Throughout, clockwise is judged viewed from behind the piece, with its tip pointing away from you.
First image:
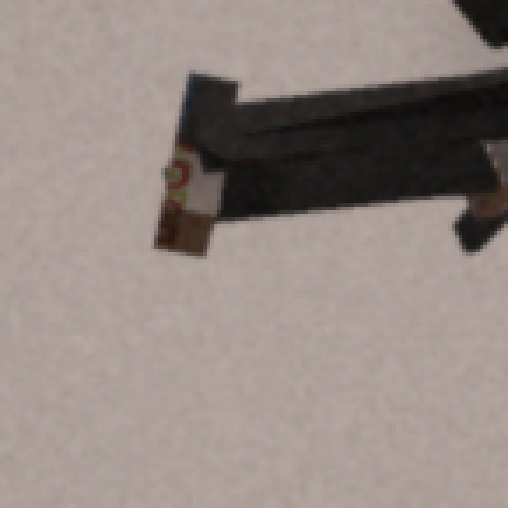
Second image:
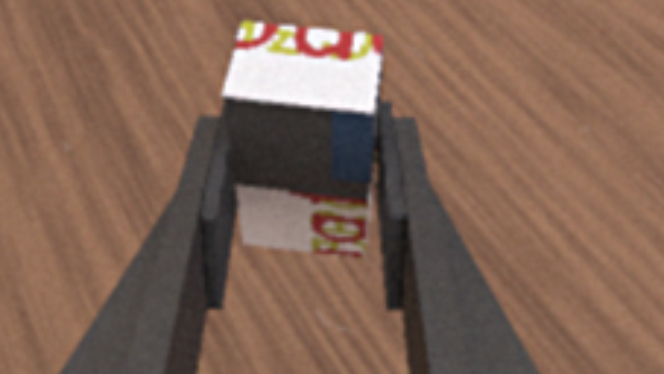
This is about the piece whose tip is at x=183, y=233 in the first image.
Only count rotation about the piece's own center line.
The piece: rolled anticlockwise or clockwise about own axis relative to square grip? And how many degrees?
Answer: clockwise, 8°
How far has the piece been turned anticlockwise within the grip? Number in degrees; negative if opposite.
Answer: -8
